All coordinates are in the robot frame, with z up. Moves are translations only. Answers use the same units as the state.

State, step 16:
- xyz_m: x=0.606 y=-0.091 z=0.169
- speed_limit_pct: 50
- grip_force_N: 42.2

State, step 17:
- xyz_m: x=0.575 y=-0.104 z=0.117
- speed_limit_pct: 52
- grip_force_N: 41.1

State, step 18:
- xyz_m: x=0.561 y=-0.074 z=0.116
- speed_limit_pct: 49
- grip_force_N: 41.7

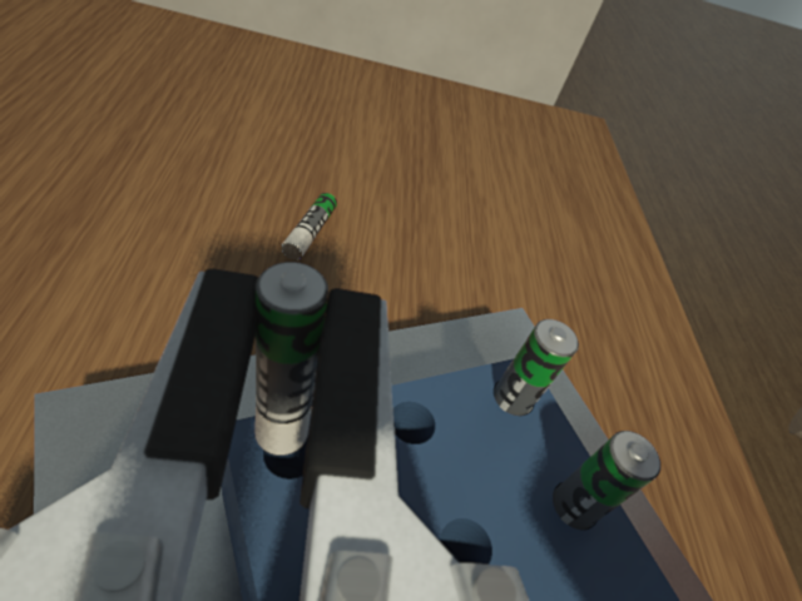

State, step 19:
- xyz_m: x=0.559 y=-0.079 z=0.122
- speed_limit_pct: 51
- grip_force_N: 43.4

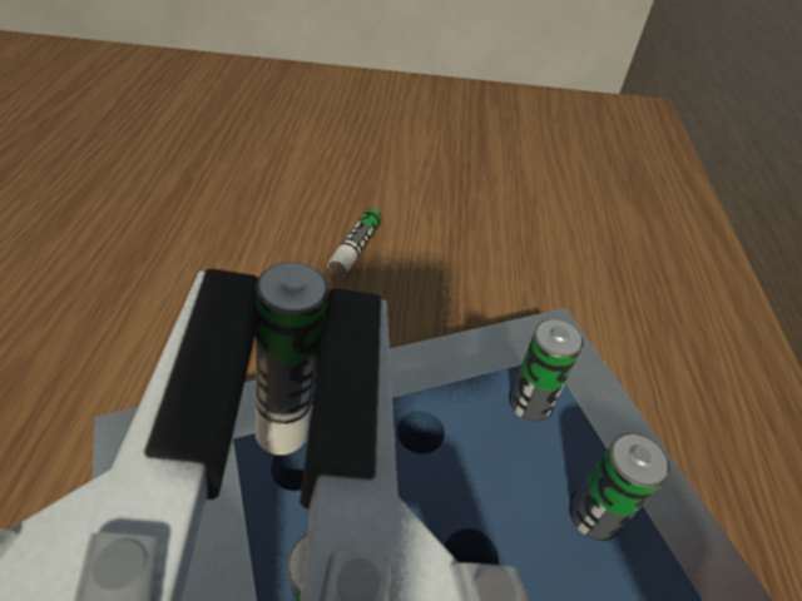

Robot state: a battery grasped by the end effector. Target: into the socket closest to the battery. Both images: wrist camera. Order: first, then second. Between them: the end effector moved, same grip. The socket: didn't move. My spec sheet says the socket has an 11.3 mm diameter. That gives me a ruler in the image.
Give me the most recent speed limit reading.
51%
